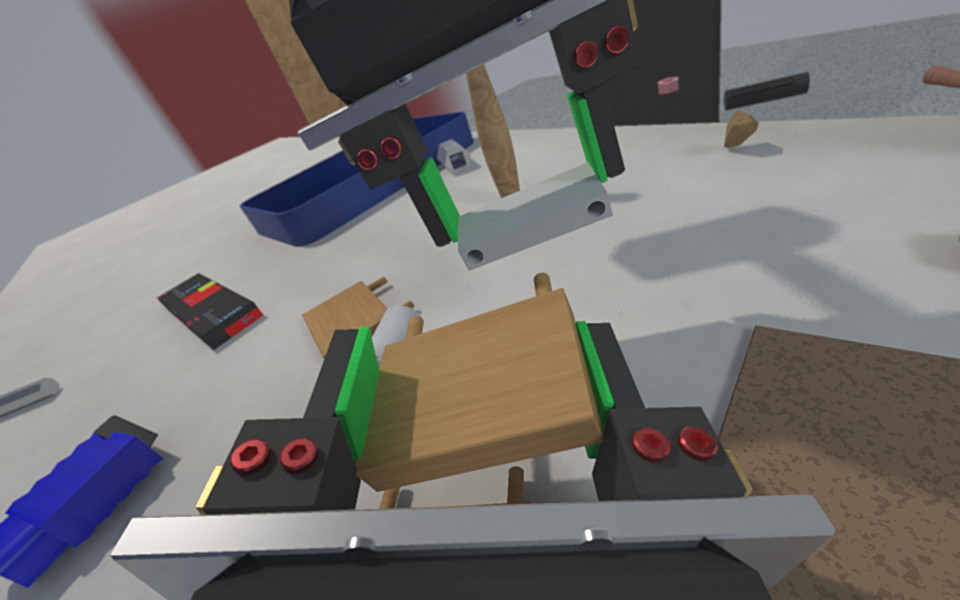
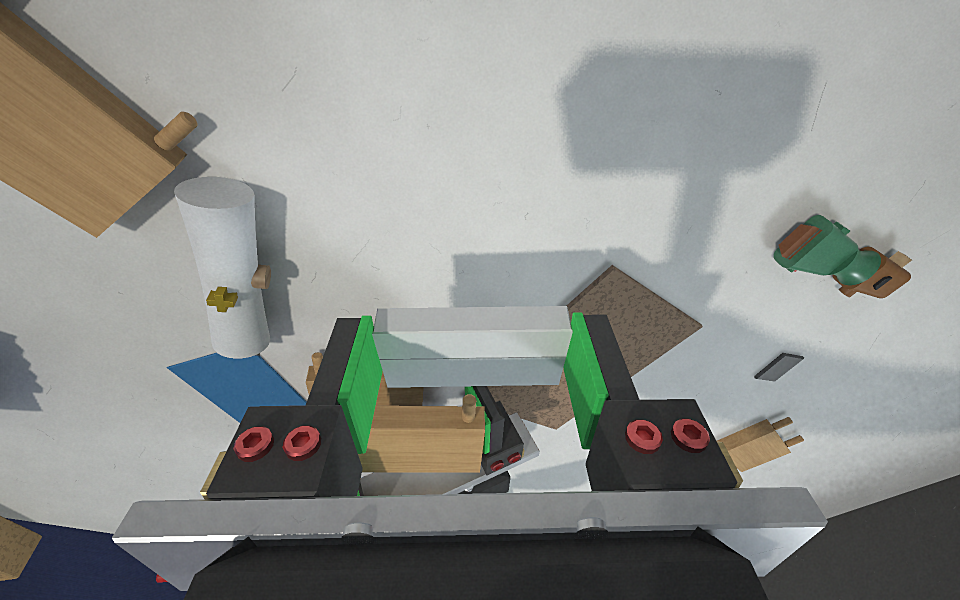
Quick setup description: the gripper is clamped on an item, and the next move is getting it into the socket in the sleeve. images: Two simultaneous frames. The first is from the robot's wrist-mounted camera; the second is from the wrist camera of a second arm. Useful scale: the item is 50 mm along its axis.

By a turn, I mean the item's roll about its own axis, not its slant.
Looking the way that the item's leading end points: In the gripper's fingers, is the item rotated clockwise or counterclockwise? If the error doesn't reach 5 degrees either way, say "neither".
counterclockwise
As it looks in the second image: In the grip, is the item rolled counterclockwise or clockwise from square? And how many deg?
clockwise, 23 degrees
